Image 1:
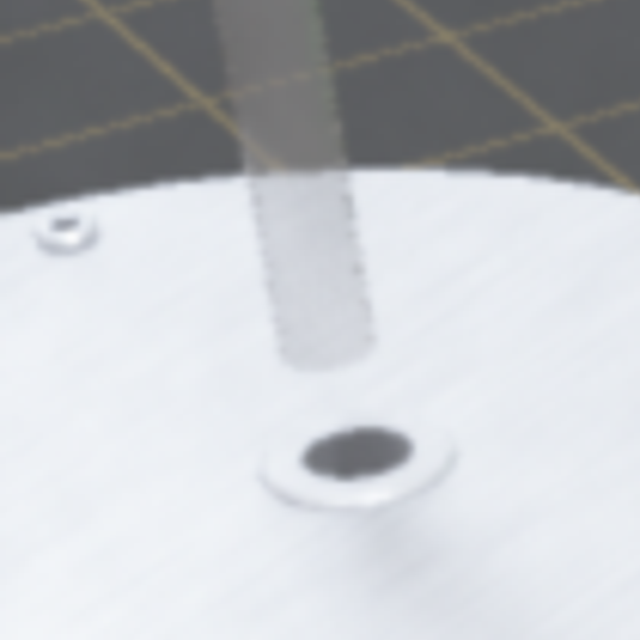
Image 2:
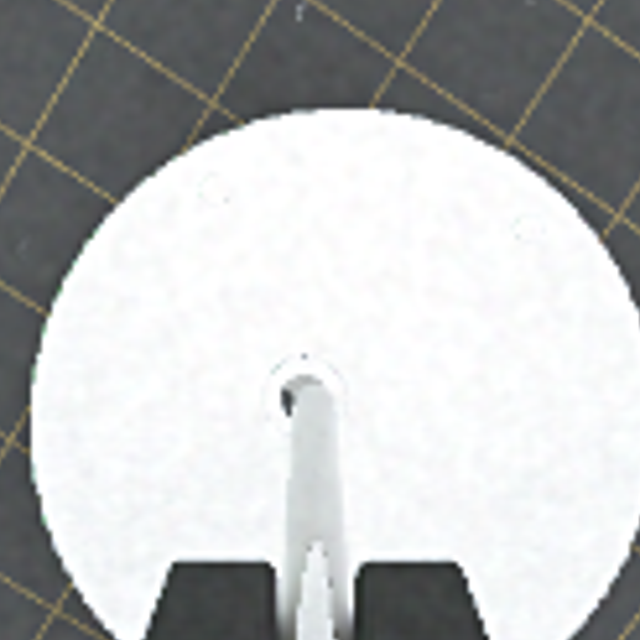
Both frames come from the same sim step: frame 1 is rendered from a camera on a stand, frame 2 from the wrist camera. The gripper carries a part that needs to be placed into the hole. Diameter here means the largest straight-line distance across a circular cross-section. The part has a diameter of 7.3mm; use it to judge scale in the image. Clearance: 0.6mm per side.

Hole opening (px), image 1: (357, 453)
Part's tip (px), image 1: (328, 349)
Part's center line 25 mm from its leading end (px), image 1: (273, 41)
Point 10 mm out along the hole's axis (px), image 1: (340, 334)
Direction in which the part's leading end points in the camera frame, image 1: [0.05, 0.86, 0.50]
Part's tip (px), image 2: (314, 406)
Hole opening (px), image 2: (304, 398)
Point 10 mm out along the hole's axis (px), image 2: (304, 406)
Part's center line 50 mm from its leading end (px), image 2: (314, 468)
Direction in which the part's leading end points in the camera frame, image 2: [-0.01, -0.32, 0.95]
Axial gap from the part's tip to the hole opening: 0.96 cm
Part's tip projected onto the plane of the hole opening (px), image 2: (314, 398)
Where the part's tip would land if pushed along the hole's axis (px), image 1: (345, 463)

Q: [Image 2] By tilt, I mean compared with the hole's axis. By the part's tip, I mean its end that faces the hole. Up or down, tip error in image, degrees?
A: Up 2.0°

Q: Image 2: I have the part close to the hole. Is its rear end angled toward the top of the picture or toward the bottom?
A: Bottom

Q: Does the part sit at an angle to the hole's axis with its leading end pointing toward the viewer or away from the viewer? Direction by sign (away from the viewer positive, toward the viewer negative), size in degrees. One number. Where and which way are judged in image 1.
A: -1.1

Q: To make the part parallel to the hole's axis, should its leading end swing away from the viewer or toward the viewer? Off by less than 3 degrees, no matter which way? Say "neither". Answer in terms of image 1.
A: neither
